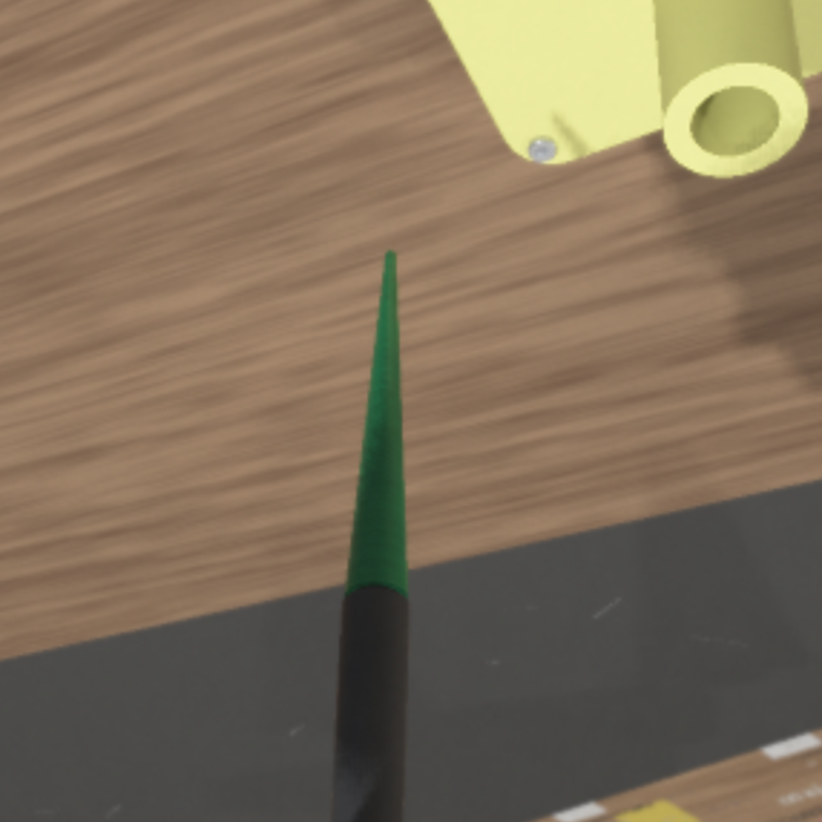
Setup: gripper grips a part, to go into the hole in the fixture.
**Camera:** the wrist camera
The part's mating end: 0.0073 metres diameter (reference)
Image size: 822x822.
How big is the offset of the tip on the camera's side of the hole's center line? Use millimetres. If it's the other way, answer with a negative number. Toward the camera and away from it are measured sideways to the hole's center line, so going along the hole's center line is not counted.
-6
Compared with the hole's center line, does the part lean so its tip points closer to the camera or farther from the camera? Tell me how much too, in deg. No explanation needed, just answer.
0°
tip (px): [390, 254]
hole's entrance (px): [734, 122]
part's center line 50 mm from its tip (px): [377, 579]
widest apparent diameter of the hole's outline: 92 px
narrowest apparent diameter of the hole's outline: 68 px
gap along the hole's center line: 13 mm
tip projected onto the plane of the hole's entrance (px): [393, 184]
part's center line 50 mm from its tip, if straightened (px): [377, 579]
